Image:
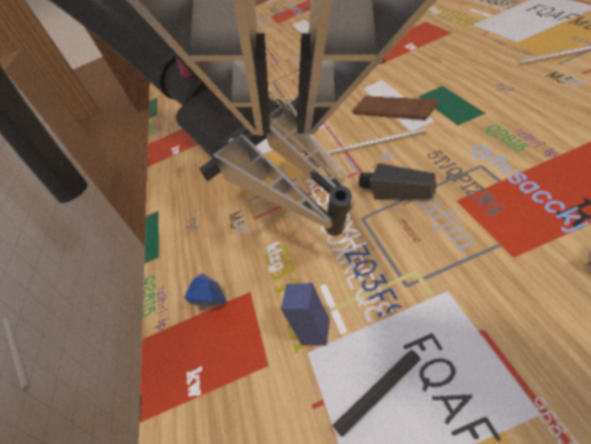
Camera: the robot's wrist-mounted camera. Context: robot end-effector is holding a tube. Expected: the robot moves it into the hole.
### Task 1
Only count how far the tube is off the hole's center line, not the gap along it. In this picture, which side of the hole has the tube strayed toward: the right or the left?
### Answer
It has strayed toward the left.
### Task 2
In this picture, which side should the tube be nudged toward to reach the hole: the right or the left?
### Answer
It should be nudged toward the right.
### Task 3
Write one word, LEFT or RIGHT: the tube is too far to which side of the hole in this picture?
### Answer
LEFT
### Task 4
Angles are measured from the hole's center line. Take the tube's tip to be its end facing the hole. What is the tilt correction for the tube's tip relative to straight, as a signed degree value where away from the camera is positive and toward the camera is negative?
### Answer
-17°
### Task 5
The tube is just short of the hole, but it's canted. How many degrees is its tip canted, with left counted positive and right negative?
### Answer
-12°
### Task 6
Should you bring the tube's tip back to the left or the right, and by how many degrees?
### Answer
The left, 12°
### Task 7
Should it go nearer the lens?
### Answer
No
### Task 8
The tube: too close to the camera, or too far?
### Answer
Too close
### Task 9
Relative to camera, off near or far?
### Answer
Near
